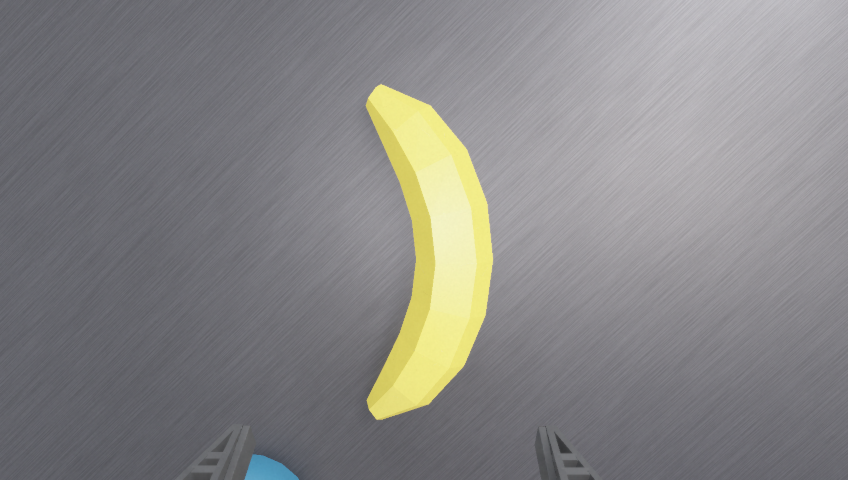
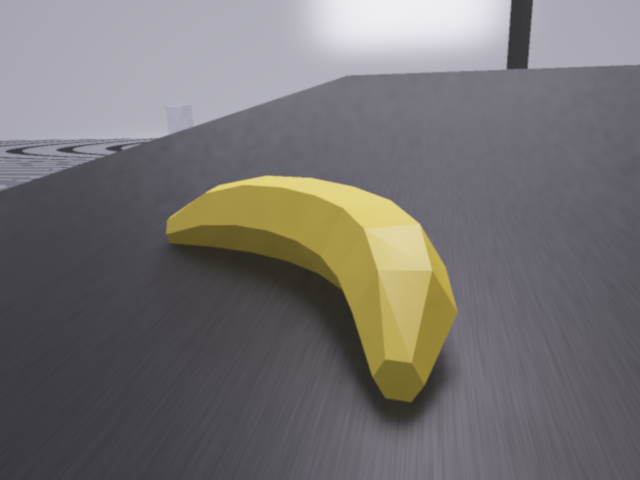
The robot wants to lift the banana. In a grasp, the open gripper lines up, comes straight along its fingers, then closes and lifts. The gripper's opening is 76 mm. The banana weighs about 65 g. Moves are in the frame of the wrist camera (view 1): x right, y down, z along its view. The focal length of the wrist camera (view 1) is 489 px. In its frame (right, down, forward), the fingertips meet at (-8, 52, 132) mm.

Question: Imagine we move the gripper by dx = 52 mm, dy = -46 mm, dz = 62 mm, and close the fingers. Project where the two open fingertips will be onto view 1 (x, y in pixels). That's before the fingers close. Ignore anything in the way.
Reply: (440, 254) and (632, 254)

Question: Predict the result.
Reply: A finger hits the banana on the way in.
